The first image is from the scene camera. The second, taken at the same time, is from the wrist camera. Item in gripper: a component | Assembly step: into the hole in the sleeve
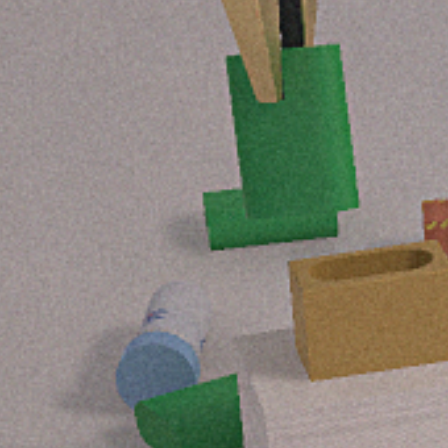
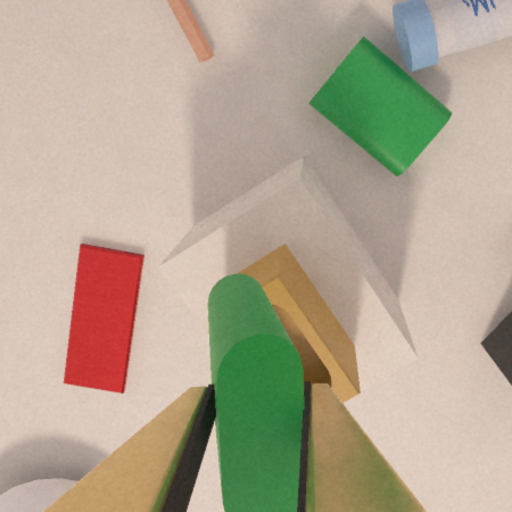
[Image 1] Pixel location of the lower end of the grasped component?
(302, 212)

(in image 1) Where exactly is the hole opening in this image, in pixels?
(370, 264)

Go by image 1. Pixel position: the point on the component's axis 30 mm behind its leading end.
(284, 71)

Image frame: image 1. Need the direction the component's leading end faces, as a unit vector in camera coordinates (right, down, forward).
[0.12, 0.98, 0.14]

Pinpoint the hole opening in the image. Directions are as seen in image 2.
(285, 356)

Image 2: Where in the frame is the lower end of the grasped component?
(238, 340)

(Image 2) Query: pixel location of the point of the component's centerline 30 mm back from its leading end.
(258, 417)

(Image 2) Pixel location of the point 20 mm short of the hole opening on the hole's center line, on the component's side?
(277, 415)

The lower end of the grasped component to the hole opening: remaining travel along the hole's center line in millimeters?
14.1 mm

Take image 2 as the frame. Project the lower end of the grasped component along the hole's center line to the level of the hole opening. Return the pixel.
(248, 308)

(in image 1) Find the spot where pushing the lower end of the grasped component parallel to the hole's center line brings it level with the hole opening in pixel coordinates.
(308, 274)

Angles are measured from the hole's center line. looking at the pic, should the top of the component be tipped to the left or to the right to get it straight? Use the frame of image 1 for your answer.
right

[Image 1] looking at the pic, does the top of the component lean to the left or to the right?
left

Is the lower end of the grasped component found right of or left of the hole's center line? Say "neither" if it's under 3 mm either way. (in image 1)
left

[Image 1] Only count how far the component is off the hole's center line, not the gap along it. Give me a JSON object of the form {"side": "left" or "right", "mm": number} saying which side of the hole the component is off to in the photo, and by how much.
{"side": "left", "mm": 13.5}

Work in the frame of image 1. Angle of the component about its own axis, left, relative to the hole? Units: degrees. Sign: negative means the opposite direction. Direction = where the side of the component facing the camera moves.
31

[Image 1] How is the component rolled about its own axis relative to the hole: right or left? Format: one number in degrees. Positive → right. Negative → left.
-31

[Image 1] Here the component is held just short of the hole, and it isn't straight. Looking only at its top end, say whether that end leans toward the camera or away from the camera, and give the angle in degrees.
Away from the camera, 16°

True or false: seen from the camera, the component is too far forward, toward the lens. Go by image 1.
True

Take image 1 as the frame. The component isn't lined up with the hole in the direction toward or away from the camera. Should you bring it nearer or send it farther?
Farther

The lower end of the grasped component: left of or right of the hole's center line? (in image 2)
left

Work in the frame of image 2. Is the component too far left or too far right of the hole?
left
